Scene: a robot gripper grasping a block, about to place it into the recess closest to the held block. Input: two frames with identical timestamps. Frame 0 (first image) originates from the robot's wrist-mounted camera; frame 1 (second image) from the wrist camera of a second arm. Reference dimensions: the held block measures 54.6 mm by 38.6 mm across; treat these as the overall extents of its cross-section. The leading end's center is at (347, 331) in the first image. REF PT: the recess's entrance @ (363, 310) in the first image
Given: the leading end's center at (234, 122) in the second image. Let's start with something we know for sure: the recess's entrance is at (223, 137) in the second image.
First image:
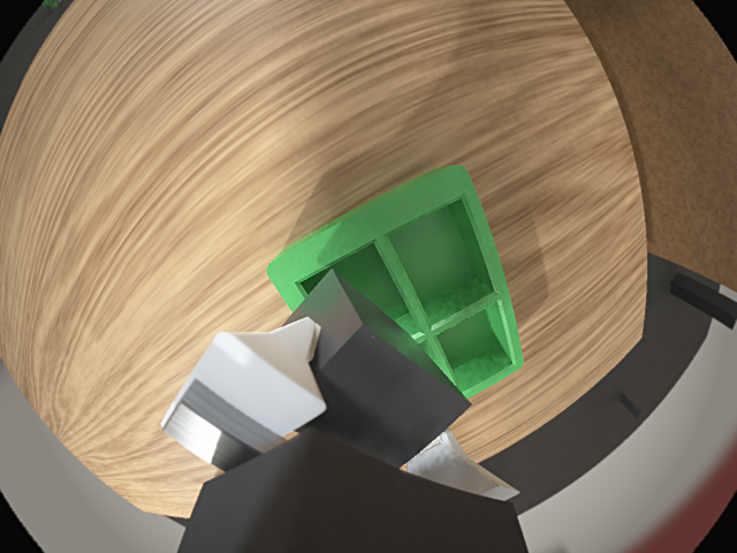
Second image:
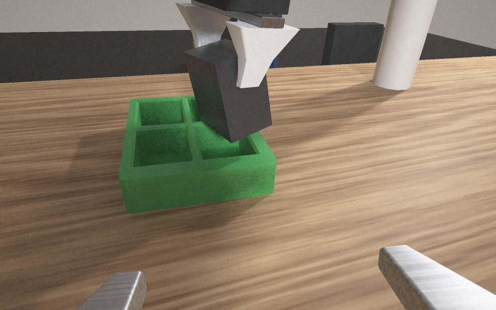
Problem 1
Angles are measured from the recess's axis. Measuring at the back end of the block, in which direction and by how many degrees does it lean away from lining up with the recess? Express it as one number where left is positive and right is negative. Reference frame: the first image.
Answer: -10°
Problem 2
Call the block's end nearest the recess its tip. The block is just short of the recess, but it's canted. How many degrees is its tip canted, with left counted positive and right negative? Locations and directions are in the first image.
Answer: +10°
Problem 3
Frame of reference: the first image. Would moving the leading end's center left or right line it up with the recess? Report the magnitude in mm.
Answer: right, 9.0 mm
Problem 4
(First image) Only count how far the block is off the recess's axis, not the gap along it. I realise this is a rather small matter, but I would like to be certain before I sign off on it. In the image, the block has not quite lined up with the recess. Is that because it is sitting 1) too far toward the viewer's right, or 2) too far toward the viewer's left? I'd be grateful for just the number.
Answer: 2
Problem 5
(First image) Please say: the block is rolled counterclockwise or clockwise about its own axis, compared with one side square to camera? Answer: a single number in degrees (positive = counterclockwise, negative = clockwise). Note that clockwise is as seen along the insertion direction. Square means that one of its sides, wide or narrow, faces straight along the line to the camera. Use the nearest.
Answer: 28
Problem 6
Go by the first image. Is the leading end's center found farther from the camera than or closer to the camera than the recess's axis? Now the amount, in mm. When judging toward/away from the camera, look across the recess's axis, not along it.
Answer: farther, 4.3 mm
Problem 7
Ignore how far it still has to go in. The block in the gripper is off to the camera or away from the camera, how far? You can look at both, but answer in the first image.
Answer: Away from the camera, 4.3 mm.
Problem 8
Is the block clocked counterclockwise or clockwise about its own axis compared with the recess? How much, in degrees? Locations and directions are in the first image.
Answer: counterclockwise, 18°
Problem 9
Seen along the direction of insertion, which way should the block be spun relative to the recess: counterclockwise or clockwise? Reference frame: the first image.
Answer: It should be spun clockwise.
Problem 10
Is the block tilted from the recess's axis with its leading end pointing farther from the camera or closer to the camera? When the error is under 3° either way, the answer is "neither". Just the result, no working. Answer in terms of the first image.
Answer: farther
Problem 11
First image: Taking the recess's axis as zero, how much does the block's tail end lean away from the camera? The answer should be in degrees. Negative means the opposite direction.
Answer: -4
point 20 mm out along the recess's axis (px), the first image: (365, 330)
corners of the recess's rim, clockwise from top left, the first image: (299, 284), (374, 243), (420, 333), (354, 364)
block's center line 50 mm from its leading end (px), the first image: (374, 395)
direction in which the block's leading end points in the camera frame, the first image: [-0.25, -0.25, 0.94]
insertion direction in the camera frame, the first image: [-0.07, -0.33, 0.94]
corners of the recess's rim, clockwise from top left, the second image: (194, 124), (239, 121), (257, 152), (203, 158)
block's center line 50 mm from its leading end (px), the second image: (223, 64)
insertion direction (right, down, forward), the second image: [-0.04, 0.85, 0.52]
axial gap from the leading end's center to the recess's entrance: 13.5 mm
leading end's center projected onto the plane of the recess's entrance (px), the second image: (234, 136)
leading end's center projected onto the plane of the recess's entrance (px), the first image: (347, 319)
